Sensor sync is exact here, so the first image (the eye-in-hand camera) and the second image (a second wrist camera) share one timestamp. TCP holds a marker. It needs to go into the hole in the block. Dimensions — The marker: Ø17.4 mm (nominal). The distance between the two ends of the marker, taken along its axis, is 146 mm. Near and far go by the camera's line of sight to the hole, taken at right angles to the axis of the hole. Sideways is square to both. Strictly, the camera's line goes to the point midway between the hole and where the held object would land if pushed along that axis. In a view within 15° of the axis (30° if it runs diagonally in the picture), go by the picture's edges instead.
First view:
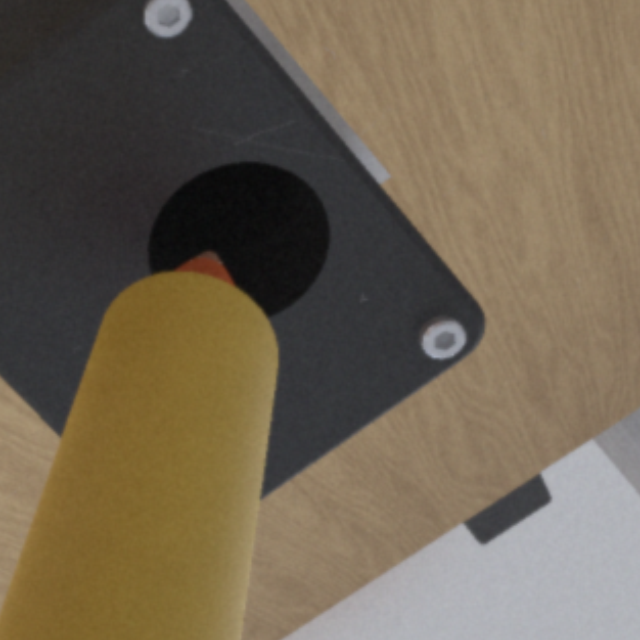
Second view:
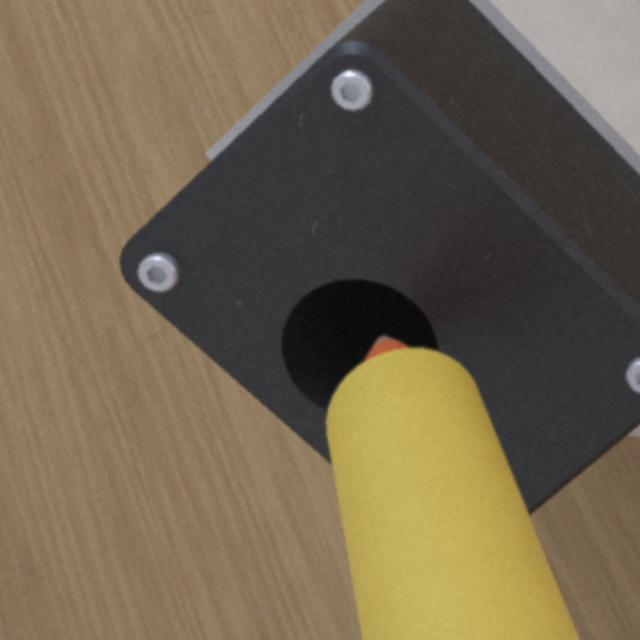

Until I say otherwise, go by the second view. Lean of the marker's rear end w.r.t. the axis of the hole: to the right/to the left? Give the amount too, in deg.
16.7 deg right
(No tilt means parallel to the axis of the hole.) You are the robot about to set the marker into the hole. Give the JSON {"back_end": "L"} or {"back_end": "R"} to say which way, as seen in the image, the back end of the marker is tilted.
{"back_end": "R"}
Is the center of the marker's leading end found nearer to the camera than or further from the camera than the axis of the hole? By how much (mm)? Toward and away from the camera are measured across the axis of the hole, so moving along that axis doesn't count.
3 mm nearer
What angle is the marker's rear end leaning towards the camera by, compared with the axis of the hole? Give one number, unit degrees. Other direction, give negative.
+10.4
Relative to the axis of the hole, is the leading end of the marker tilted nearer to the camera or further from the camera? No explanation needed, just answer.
Further
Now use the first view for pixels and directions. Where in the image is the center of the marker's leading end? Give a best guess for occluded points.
[209, 258]
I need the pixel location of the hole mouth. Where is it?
[238, 245]
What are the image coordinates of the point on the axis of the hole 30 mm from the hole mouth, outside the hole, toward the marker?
[323, 386]
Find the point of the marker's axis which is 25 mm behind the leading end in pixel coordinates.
[182, 368]
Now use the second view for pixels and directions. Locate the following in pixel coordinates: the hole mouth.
[360, 350]
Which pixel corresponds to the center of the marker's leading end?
[383, 342]
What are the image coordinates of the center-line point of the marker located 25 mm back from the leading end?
[409, 432]
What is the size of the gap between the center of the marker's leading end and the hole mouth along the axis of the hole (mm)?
0
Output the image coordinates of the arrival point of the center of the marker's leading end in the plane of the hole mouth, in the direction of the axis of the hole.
[384, 341]
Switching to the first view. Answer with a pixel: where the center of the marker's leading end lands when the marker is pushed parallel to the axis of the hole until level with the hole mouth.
[208, 256]
